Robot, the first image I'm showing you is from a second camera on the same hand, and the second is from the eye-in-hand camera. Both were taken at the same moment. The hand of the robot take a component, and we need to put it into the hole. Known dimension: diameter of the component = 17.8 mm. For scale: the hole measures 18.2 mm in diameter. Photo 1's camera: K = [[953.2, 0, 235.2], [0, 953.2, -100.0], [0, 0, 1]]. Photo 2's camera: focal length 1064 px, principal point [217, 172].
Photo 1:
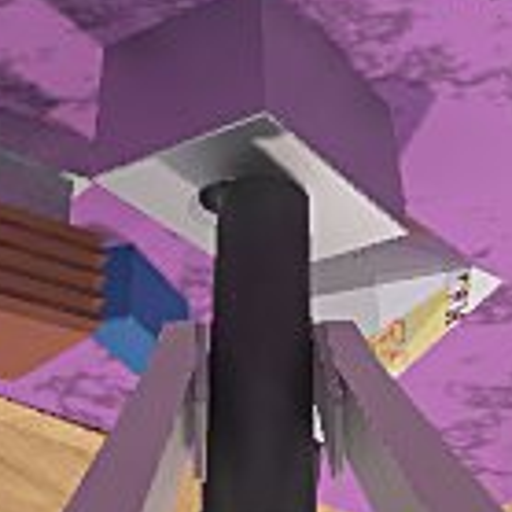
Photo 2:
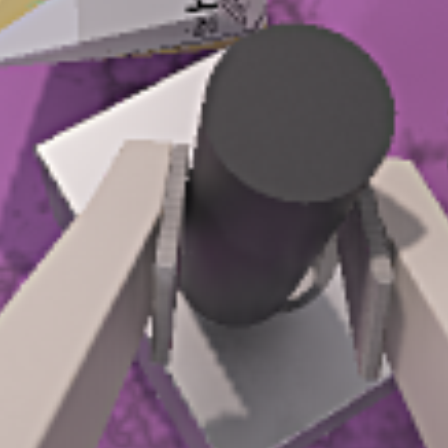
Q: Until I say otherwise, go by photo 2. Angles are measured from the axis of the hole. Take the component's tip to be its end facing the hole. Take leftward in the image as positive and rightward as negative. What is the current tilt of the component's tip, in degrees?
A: 3°

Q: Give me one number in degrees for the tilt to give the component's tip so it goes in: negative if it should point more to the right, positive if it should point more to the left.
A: -3°

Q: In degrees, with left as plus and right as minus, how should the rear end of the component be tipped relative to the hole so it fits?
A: +3°

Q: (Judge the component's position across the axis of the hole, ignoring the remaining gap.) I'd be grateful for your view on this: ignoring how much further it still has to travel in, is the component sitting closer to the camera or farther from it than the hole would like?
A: closer

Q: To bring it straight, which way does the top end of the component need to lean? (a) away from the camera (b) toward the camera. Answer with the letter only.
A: a

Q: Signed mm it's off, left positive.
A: 3.1 mm
